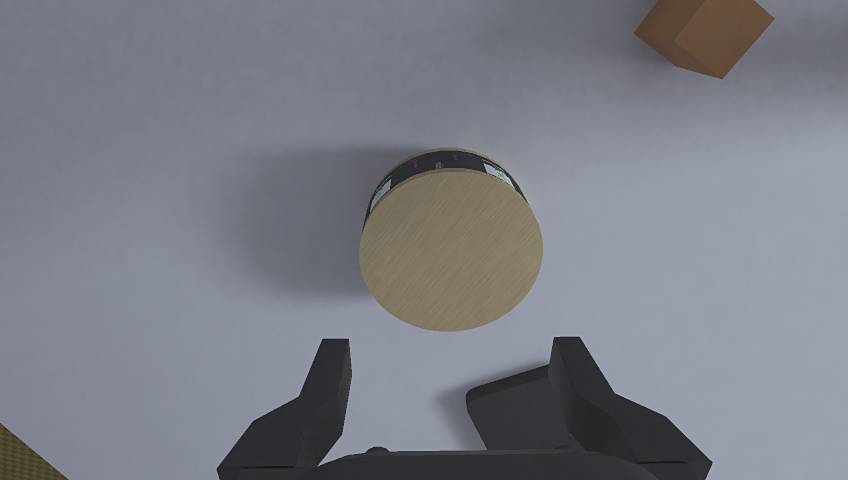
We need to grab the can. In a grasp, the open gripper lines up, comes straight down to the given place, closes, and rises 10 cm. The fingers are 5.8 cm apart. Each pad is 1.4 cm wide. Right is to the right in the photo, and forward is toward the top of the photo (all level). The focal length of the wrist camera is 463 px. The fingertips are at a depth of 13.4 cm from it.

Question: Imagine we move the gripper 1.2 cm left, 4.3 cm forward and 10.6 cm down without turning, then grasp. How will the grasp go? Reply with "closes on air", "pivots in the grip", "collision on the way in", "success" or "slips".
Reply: closes on air

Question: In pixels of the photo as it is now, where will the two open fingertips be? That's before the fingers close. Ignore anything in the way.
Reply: [344, 119] and [474, 119]

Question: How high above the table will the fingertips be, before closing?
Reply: 1.1 cm
